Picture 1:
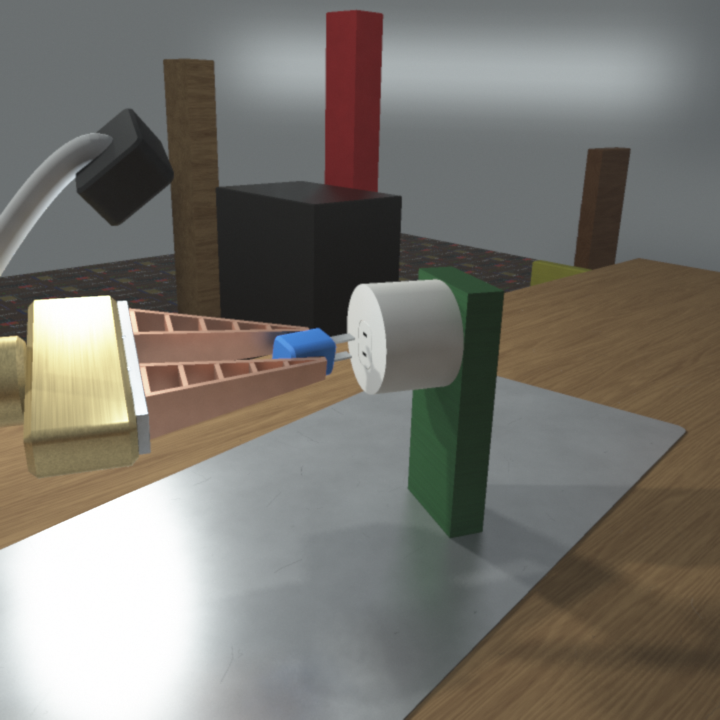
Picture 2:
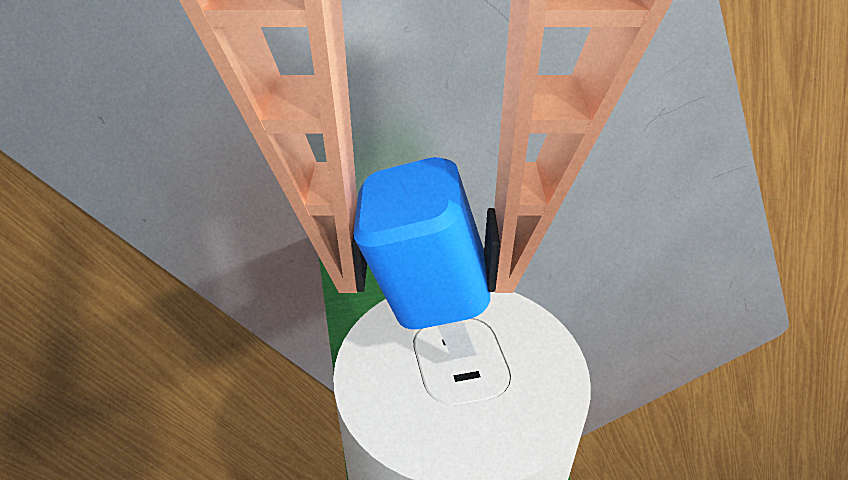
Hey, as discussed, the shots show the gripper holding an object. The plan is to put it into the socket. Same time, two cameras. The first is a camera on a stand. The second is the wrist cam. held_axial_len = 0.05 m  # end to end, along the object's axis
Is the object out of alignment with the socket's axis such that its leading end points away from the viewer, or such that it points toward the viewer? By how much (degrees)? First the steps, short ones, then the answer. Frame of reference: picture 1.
If it were straight, the object would be seen about 71° from end-on
It's seen about 55° from end-on
Its tail end leans 71 - 55 = 16° toward the viewer, so its leading end points away from the viewer
Answer: 16° away

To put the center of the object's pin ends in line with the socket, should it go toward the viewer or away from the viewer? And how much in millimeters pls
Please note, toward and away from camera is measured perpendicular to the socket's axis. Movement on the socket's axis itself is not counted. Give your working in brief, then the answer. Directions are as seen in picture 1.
Picture 1: leading end at (351, 345), socket at (364, 344)
Picture 2: leading end at (463, 335), socket at (460, 357)
Let g be the gap along the axis, d the offset away from picture 1's camera, and s the offset downward in picture 1
s ≈ -0.2 mm
In picture 1 it looks 8.5 mm out along the axis: 0.94 g + 0.34 d = 8.5
In picture 2 it looks 0.4 mm across the axis (right is positive): 0.8 d - 0.6 s = 0.4
Solving: g = 8.9 mm, d = 0.4 mm
Answer: 0.4 mm toward

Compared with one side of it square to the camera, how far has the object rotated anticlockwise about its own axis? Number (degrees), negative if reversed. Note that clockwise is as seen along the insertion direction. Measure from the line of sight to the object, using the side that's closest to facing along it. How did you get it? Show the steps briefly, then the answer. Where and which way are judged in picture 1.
Across its leading end, its midline runs from (349, 355) to (352, 335)
Square to the camera, that would run from (353, 356) to (348, 334)
So it's rolled about 35° clockwise
Answer: -35

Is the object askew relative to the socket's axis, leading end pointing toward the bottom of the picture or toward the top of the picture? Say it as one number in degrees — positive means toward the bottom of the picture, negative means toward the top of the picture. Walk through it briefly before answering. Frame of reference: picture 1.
Leading end at (351, 345)
30 mm back along its center line: (310, 354)
If it were straight, that would be at (303, 349)
The difference has a component of 5.0 px toward the bottom of the picture
At about 1.68 px/mm, that's 5.0 / 1.68 = 3.0 mm
Its tail end leans asin(3.0 / 30) = 6° that way, so its leading end points toward the top of the picture
Answer: -6

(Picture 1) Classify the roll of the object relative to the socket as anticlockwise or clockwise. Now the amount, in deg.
13° clockwise

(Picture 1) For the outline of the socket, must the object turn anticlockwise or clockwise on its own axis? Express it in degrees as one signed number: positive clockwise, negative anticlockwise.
-13
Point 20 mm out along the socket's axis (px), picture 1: (334, 347)
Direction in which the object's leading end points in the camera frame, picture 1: [0.79, -0.18, 0.59]
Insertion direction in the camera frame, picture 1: [0.94, -0.09, 0.34]
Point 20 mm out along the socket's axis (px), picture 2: (463, 306)
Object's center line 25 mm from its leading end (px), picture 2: (437, 272)
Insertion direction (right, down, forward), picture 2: [0.00, 0.77, 0.64]
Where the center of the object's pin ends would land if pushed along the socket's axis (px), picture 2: (462, 357)
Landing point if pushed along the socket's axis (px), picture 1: (364, 344)

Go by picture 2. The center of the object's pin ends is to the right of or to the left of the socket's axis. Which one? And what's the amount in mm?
0.4 mm right
